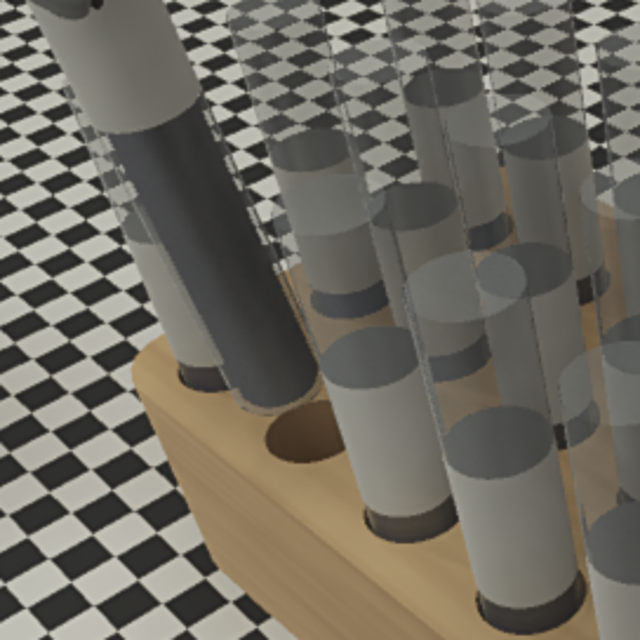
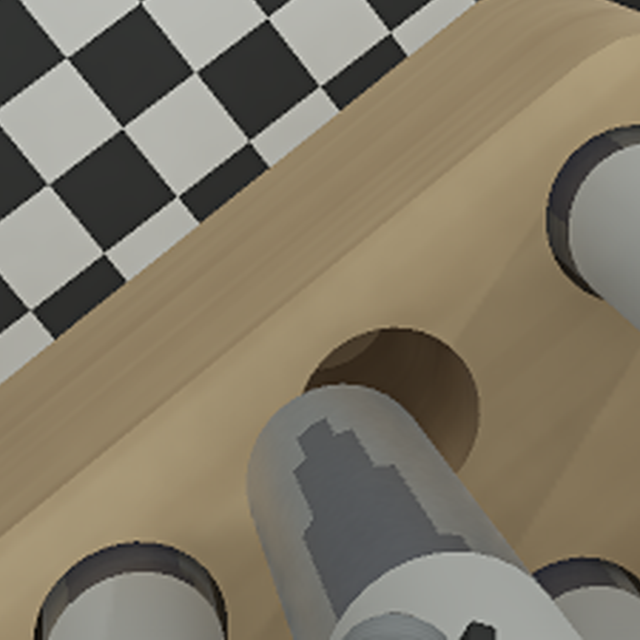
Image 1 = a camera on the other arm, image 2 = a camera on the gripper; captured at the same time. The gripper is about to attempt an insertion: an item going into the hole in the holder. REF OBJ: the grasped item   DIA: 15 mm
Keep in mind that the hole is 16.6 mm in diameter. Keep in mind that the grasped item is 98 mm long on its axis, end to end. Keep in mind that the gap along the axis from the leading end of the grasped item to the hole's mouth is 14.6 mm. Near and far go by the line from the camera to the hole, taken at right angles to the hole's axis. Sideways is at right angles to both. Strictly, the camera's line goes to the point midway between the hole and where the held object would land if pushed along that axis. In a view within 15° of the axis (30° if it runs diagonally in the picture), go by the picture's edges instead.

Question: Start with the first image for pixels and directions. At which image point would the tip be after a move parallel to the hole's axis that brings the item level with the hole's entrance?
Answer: [308, 457]
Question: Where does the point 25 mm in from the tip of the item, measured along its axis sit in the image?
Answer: [218, 254]
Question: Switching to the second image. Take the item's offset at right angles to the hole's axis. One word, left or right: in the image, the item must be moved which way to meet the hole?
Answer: right
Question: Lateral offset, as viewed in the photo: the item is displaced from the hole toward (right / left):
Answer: Left
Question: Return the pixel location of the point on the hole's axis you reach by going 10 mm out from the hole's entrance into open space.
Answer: [410, 455]
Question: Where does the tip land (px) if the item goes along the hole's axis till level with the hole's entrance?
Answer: [311, 418]
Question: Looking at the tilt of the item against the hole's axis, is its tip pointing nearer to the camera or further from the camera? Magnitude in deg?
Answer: further, 5°
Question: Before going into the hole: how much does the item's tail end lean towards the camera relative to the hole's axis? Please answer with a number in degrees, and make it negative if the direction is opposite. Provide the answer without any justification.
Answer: 5
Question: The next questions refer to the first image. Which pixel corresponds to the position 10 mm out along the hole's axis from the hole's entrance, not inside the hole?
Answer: [298, 383]
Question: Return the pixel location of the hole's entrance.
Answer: [314, 430]
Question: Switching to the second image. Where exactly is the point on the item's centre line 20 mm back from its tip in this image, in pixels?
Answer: [374, 543]
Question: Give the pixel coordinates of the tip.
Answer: [337, 474]
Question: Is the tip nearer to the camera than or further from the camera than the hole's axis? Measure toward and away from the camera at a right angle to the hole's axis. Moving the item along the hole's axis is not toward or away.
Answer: nearer
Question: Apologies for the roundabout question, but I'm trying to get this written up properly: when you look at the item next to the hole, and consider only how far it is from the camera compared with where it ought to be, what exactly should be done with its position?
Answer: Move it farther from the camera
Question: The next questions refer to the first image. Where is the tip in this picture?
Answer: [283, 387]
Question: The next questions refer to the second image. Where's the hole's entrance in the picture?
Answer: [389, 419]
